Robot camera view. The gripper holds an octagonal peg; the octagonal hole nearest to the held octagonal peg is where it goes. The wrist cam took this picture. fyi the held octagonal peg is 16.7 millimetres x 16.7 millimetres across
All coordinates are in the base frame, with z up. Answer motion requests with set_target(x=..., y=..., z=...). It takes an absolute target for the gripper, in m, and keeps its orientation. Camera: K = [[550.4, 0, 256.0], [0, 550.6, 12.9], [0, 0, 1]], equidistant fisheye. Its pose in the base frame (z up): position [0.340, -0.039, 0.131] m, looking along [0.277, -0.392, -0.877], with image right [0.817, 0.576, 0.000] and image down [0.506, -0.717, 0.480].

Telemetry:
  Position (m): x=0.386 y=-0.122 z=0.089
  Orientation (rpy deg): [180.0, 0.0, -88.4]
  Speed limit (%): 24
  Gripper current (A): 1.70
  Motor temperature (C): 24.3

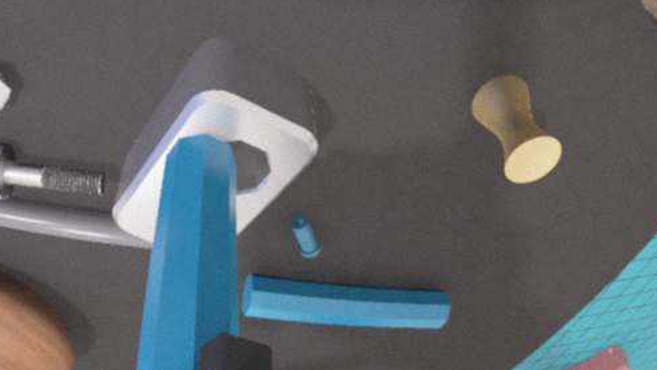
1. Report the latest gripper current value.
1.70 A

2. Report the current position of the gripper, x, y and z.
x=0.386 y=-0.122 z=0.089
